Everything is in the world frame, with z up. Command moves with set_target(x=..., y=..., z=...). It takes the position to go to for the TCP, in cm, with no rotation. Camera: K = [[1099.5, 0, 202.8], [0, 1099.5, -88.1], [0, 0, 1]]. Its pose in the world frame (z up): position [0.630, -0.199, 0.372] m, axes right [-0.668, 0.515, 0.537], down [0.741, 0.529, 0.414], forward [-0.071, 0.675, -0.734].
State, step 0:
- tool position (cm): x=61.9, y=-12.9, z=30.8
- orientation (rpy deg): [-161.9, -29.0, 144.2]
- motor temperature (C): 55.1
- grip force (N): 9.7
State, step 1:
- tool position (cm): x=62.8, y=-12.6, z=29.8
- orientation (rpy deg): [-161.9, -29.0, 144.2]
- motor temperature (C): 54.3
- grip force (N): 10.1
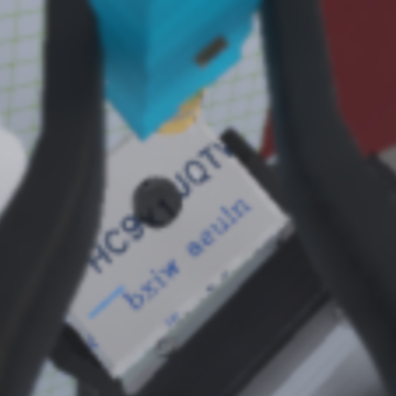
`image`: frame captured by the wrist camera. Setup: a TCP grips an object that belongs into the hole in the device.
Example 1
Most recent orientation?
[-161.9, -29.0, 144.2]
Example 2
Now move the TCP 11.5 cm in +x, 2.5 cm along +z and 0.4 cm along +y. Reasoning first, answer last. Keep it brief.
Now at x=62.8, y=-12.6, z=29.8
Move by x=11.5, y=0.4, z=2.5
x: 62.8 + 11.5 = 74.3
y: -12.6 + 0.4 = -12.2
z: 29.8 + 2.5 = 32.3
Answer: set_target(x=74.3, y=-12.2, z=32.3)
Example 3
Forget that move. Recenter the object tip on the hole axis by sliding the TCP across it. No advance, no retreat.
set_target(x=63.5, y=-12.6, z=30.1)
